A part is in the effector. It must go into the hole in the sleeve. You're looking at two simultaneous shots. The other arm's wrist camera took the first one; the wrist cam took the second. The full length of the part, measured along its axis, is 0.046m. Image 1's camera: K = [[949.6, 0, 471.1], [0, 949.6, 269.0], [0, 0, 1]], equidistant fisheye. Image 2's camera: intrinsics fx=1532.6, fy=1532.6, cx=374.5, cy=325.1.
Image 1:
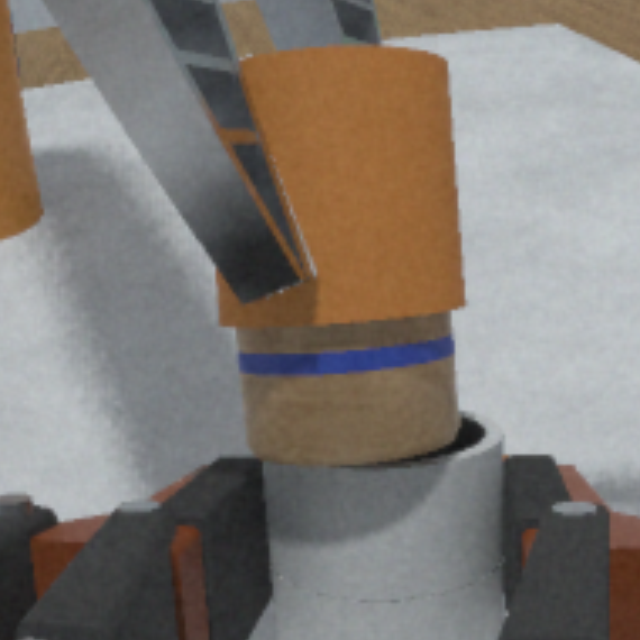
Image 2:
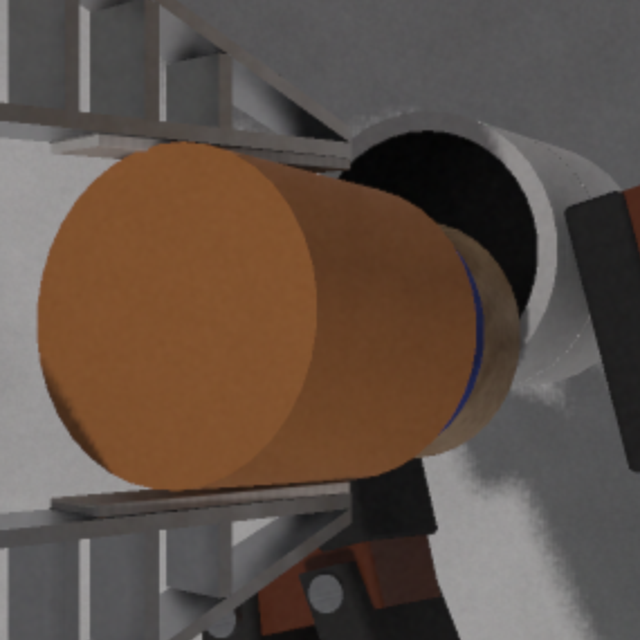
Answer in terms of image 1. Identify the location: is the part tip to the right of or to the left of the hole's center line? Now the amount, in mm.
3.7 mm left

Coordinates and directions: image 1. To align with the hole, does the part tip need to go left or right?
right

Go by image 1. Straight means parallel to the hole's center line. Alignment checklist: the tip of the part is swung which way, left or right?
right

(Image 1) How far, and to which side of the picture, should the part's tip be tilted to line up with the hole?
3° to the left

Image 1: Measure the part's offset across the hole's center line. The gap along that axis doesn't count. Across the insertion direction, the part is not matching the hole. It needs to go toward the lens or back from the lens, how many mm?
Back from the lens, 9.2 mm.

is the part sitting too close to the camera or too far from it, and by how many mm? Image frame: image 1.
too close to the camera, 9.2 mm

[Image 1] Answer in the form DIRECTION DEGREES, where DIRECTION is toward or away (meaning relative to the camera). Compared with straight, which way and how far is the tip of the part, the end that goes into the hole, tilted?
toward 5

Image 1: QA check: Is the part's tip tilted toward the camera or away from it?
The tip is tilted 5° toward the camera.
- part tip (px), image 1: (353, 443)
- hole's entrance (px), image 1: (381, 433)
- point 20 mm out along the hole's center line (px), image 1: (377, 286)
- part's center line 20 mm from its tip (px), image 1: (340, 284)
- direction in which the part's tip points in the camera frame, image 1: [0.07, 1.00, 0.02]
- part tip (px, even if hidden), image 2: (417, 339)
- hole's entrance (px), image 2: (421, 253)
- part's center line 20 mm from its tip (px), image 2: (326, 330)
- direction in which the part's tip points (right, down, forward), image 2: [0.50, 0.05, 0.87]
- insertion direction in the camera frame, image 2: [0.43, 0.00, 0.90]
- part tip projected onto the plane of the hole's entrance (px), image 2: (422, 339)
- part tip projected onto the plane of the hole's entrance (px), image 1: (354, 453)
